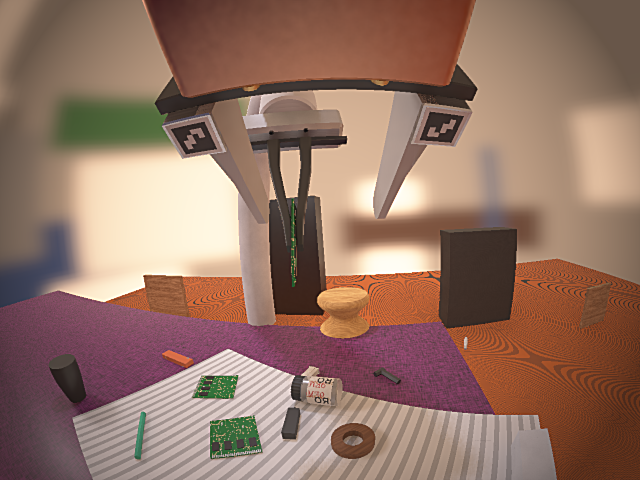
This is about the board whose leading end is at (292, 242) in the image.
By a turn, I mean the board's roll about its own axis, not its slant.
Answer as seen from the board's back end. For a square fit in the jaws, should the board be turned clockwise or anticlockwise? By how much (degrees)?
clockwise, 4°
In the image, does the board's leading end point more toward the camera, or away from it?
toward
